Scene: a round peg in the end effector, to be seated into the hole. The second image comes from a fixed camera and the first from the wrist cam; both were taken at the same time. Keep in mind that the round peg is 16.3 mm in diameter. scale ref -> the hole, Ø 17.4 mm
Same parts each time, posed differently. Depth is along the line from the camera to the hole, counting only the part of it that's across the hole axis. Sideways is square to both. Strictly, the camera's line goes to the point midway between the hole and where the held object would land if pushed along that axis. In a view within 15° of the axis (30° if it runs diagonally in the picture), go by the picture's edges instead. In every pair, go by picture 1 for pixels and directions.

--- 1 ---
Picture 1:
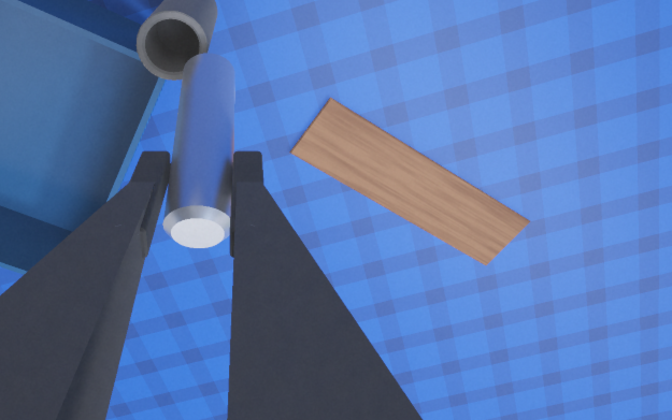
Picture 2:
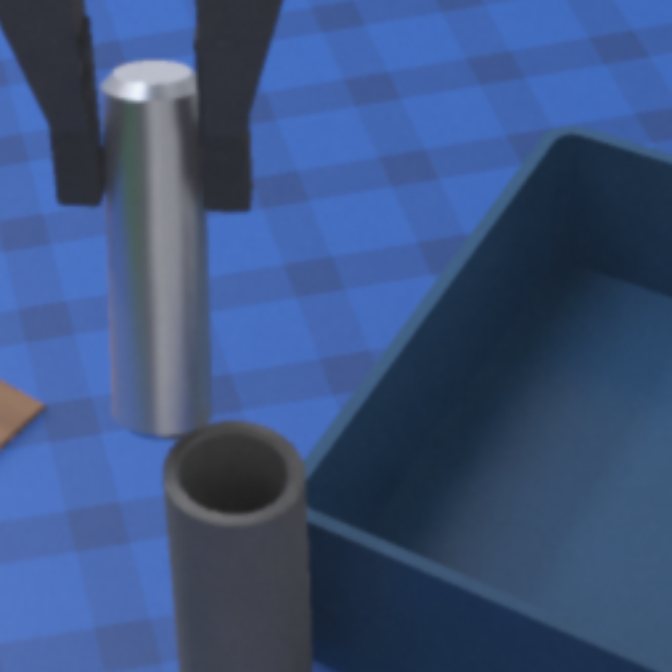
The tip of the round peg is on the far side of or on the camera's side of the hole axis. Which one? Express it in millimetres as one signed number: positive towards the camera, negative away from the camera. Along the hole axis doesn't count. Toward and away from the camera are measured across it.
-2.1
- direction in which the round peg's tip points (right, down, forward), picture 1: [-0.02, -0.69, 0.72]

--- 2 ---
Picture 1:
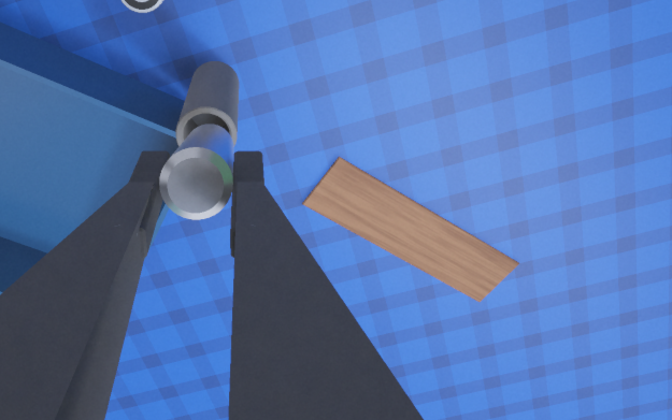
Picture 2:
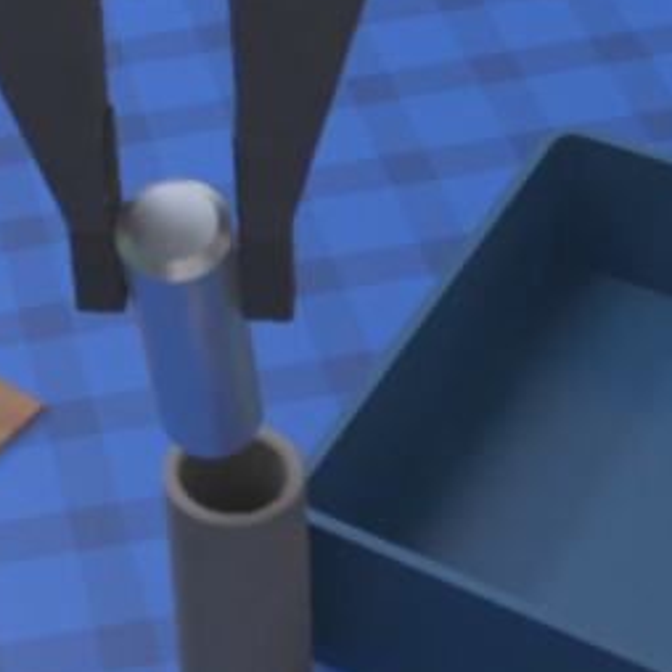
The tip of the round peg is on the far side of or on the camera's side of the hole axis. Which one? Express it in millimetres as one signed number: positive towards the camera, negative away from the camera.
3.3
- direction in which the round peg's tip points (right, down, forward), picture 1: [-0.04, -0.08, 1.00]

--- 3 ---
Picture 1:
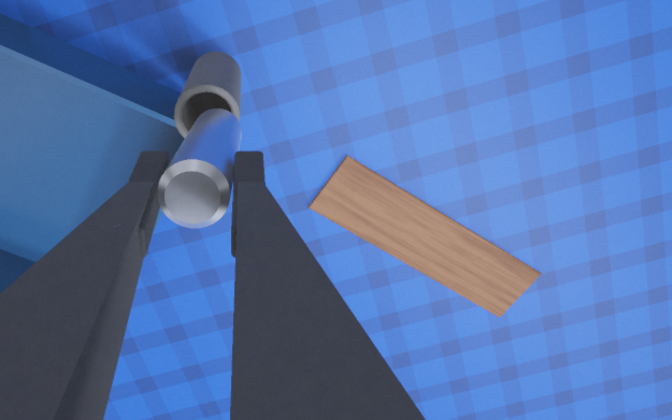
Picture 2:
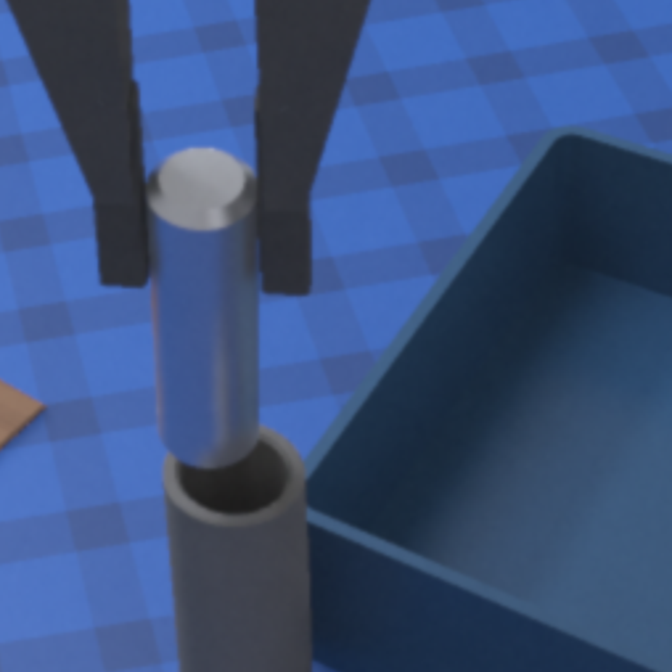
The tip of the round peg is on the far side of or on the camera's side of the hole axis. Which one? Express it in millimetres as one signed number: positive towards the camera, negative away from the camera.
-2.6
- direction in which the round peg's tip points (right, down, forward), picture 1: [0.02, -0.21, 0.98]
